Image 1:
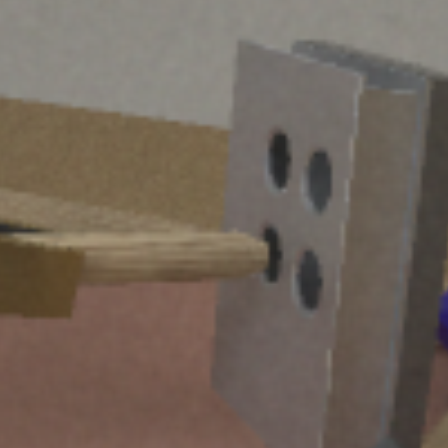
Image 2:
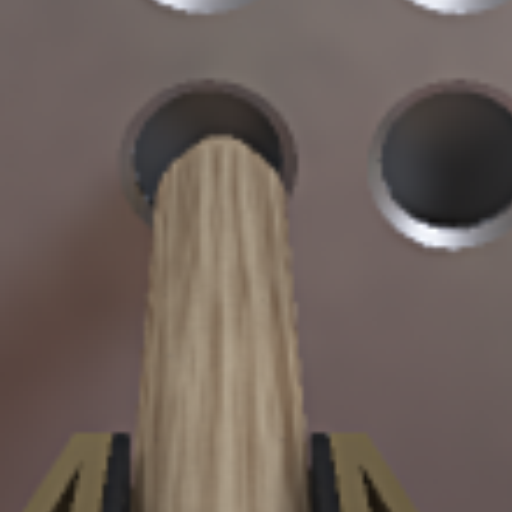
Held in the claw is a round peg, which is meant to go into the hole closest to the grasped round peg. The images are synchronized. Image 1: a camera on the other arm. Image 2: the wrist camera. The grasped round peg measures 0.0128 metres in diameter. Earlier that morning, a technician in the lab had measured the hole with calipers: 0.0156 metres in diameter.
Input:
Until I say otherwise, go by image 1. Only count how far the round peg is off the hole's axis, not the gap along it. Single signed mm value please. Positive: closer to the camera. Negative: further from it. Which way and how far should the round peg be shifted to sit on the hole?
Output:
-1.3
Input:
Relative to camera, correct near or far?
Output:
Far
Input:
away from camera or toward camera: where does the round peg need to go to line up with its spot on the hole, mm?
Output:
away from camera, 1.3 mm
